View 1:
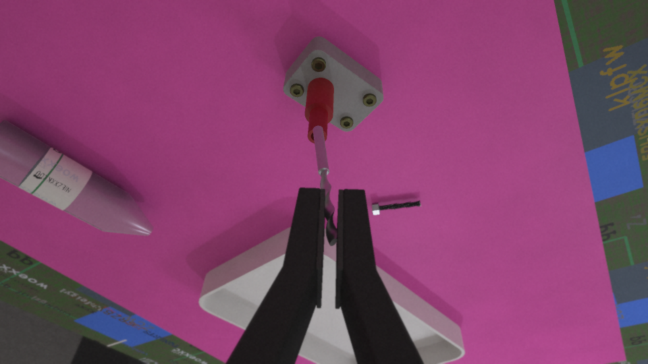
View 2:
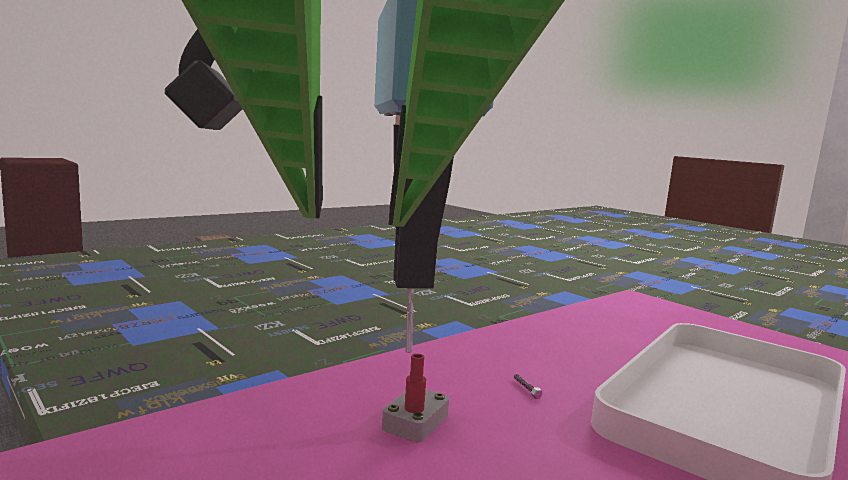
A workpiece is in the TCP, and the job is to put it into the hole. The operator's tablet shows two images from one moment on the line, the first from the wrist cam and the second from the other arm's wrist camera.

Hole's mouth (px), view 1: (317, 136)
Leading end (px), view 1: (317, 129)
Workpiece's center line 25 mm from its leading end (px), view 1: (324, 176)
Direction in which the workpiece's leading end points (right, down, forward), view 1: [-0.10, -0.71, 0.70]
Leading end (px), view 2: (408, 352)
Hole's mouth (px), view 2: (417, 356)
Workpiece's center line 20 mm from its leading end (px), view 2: (409, 317)
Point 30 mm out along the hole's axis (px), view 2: (421, 305)
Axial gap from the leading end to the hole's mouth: 2 mm
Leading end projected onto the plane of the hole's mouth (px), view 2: (408, 355)
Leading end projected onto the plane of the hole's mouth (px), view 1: (318, 125)
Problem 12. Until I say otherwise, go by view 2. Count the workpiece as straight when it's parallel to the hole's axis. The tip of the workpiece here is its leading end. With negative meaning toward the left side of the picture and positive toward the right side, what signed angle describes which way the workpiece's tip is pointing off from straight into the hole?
+2°
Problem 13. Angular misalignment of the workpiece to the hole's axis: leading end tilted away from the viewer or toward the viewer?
Toward
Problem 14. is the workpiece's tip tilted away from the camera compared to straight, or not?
no
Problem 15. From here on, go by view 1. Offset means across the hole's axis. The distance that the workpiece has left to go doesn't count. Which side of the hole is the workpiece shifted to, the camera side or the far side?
The camera side, 5 mm.
